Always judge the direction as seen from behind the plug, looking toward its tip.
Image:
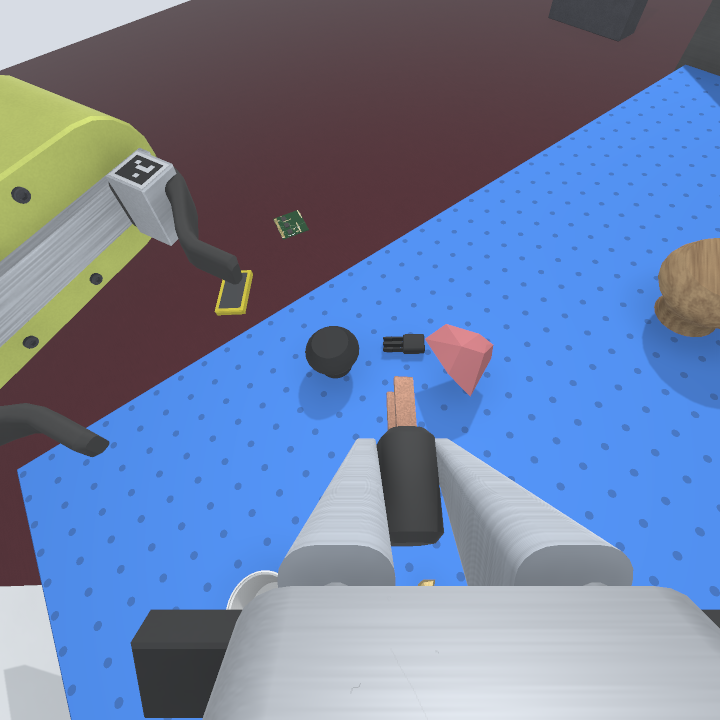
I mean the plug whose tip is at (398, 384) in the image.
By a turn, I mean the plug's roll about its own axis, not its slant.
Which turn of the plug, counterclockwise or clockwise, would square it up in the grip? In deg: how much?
Counterclockwise, 7°
